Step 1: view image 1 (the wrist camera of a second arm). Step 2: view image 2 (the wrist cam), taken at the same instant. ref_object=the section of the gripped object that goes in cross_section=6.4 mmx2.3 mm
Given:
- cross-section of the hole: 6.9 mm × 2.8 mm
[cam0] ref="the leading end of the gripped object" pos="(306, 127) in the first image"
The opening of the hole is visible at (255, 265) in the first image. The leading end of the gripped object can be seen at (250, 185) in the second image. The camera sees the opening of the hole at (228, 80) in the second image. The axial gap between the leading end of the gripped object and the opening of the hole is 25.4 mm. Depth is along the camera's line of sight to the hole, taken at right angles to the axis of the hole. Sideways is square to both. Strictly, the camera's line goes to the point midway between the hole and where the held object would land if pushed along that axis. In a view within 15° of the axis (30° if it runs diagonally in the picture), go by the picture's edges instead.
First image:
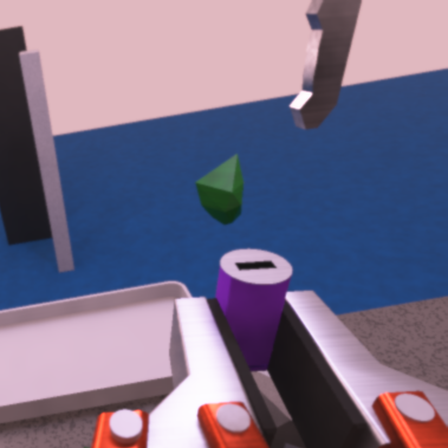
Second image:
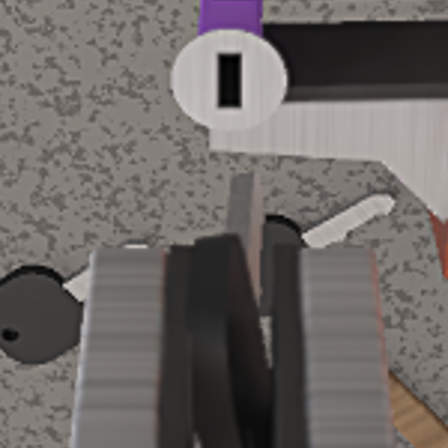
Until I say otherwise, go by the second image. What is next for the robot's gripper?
Roll the gripped object 10 degrees clockwise, as seen from its rear end. Shift the gripped object 2.6 mm left and 2.4 mm away from the camera. Then guide it straight in.

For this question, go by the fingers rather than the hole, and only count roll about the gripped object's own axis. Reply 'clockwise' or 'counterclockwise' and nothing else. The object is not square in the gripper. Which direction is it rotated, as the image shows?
counterclockwise

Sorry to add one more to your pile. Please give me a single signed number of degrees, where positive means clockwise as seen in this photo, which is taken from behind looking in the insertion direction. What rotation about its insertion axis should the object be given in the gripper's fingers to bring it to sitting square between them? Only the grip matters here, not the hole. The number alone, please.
10

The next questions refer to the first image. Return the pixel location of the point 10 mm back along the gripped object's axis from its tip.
(322, 50)

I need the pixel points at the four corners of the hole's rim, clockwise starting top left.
(234, 263), (271, 260), (277, 268), (239, 270)

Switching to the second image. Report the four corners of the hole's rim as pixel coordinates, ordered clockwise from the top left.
(216, 52), (241, 52), (241, 108), (216, 108)

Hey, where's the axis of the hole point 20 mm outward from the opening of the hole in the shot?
(224, 176)

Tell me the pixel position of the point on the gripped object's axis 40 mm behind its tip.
(228, 442)

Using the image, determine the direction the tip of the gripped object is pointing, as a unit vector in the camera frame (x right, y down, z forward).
[0.05, -0.51, 0.86]

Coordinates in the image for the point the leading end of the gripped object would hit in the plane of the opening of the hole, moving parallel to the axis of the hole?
(253, 62)

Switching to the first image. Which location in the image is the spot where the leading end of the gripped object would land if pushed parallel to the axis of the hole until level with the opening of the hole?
(273, 272)

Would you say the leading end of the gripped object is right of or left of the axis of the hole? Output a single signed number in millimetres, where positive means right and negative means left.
3.2

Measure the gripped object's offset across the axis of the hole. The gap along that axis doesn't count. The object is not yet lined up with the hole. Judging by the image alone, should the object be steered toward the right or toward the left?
Toward the left
